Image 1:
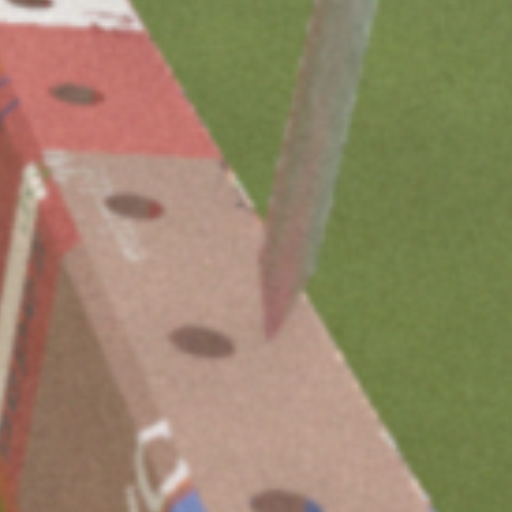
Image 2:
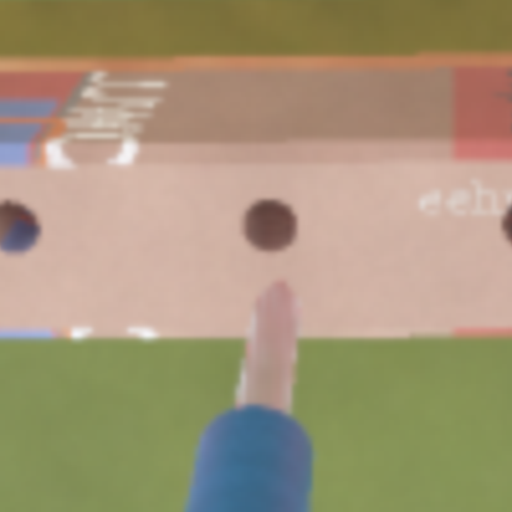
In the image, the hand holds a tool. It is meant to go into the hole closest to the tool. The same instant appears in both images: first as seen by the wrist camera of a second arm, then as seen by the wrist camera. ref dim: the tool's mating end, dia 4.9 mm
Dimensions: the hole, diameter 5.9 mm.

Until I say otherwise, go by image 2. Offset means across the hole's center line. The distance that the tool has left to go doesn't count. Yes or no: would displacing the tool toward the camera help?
Yes

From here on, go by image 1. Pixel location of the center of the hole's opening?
[202, 342]

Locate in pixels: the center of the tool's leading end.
[269, 339]

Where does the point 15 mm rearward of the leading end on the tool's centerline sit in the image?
[305, 179]

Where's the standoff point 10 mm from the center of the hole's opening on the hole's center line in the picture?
[225, 238]

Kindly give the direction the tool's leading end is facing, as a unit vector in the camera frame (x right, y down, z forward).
[-0.09, 0.87, 0.49]

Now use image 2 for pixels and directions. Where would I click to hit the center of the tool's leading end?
[281, 282]

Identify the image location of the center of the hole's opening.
[270, 225]

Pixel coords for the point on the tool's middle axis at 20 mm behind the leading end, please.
[269, 363]

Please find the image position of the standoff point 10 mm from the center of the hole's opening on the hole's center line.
[259, 261]

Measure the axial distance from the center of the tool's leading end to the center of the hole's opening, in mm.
0.2

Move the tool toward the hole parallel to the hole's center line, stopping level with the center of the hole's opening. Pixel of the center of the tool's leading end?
[281, 281]

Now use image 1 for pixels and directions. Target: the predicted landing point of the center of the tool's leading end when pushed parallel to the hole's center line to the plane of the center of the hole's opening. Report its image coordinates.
[269, 340]
